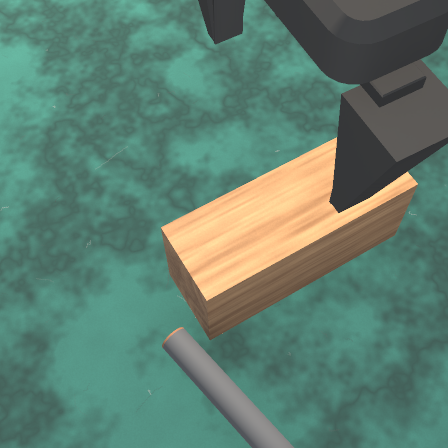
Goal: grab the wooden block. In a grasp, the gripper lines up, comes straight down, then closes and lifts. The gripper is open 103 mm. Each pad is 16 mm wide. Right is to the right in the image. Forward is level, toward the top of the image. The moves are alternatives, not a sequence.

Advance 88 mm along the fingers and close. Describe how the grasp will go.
It's held firmly, and lifts cleanly.

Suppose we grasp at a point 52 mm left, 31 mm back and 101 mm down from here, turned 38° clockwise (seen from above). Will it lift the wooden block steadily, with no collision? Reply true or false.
false

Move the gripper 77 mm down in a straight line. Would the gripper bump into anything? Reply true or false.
false

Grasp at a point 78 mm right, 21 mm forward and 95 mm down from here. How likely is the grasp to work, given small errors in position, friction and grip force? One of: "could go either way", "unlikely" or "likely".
unlikely

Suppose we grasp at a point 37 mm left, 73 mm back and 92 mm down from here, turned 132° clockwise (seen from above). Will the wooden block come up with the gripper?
No

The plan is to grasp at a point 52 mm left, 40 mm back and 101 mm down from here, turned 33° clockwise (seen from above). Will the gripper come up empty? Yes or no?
Yes
